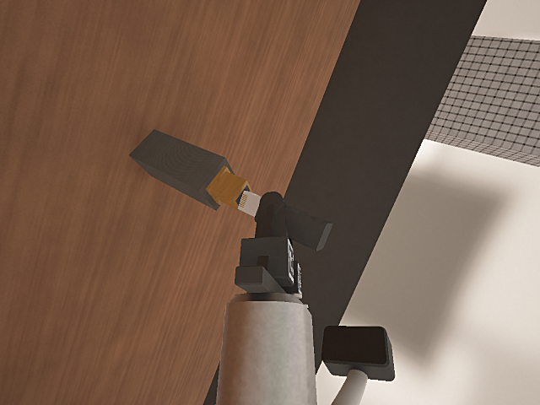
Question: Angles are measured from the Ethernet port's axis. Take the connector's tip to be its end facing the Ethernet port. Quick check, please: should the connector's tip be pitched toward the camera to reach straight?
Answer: Yes
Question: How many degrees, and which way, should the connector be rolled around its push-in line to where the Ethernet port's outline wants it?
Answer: 28° clockwise.
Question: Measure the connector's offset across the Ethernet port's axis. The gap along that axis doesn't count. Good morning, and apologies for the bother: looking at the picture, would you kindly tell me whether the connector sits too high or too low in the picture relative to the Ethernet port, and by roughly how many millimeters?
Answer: Too low, by 2.2 mm
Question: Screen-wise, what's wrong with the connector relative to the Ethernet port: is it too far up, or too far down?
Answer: It's too far down on the screen.
